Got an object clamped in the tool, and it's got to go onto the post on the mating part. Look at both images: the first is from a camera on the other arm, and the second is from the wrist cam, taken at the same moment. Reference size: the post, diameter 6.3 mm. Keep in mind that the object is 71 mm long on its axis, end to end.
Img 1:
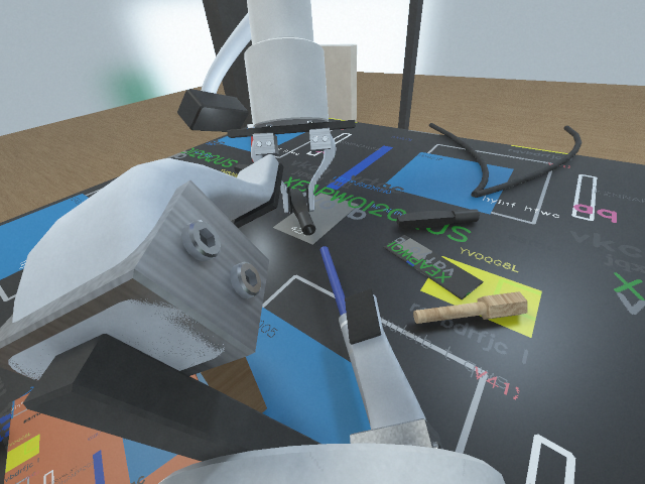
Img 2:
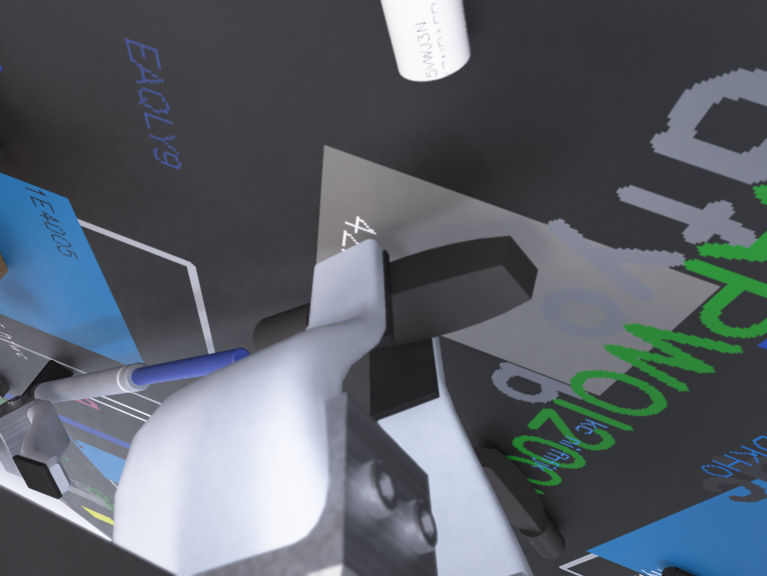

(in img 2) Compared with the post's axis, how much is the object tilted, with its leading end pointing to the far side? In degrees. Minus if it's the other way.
1.7
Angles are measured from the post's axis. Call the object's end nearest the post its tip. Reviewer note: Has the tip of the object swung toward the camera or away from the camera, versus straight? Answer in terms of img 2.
The tip has swung 1.7° away from the camera.
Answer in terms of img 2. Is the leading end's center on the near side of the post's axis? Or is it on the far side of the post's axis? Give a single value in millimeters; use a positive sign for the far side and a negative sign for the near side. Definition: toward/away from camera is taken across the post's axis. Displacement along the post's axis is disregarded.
-6.9
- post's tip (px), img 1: x=324, y=249
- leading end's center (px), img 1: x=309, y=230
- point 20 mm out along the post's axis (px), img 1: x=319, y=234
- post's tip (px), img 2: x=242, y=358
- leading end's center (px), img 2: x=272, y=340
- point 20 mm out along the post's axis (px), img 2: x=285, y=351
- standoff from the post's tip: 24.7 mm
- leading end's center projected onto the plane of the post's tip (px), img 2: x=218, y=350
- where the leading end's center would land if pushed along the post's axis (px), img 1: x=314, y=248
